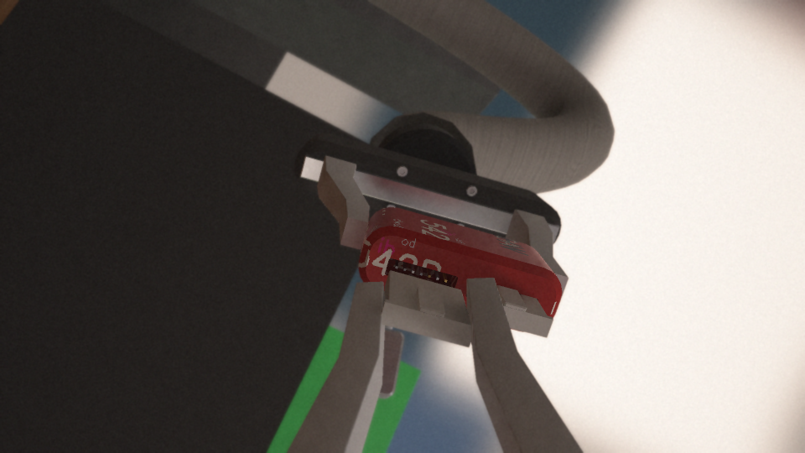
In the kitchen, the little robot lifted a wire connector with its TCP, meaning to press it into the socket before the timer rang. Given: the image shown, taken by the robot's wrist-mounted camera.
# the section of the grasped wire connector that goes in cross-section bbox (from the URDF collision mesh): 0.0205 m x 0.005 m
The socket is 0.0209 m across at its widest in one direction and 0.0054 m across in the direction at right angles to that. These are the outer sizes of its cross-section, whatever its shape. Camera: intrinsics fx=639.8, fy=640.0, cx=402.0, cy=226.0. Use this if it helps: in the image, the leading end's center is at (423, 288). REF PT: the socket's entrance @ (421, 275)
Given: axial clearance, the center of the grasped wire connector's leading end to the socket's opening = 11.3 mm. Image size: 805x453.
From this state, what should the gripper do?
It's lined up and straight, so push it straight in.
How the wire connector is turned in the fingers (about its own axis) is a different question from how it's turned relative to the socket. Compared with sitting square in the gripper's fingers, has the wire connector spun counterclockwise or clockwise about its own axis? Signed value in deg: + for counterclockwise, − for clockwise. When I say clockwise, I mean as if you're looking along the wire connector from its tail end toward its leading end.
-19
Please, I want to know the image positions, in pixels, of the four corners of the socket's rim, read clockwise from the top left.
(389, 257), (458, 276), (453, 293), (384, 274)
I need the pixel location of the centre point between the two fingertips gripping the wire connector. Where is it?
(425, 294)
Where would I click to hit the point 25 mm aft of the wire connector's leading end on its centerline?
(427, 322)
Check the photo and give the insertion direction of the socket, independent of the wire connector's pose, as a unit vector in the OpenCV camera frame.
[-0.01, -0.23, 0.97]
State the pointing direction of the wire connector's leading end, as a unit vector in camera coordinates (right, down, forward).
[-0.01, -0.23, 0.97]
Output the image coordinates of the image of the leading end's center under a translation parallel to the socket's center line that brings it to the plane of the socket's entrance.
(421, 275)
